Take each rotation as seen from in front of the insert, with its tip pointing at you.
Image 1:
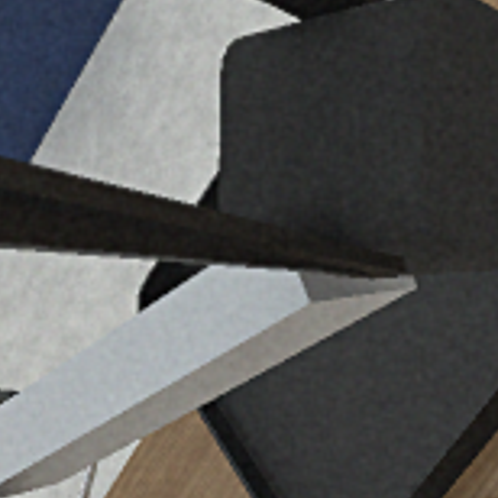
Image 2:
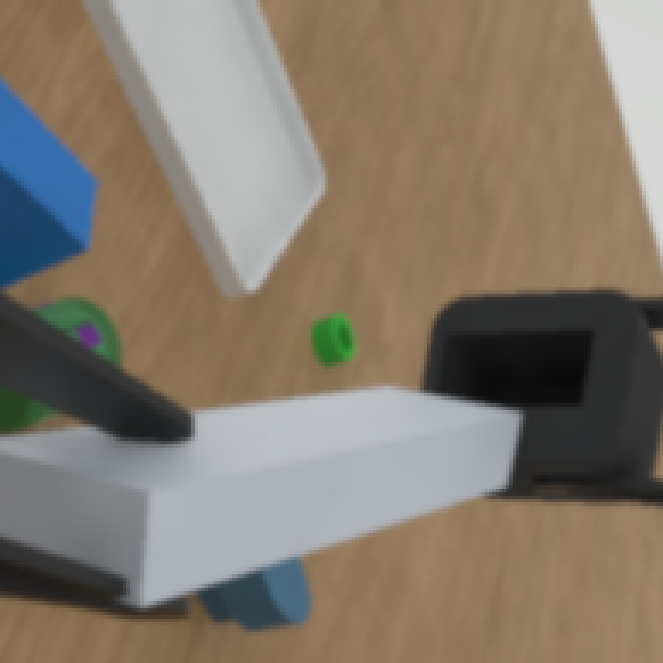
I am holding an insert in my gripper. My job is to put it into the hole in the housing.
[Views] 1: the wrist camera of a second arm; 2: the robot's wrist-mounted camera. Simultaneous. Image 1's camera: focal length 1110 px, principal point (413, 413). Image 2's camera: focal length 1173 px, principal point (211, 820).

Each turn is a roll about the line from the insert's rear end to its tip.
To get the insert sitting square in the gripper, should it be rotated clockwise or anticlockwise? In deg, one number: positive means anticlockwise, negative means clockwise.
-19.3
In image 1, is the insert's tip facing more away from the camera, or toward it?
toward
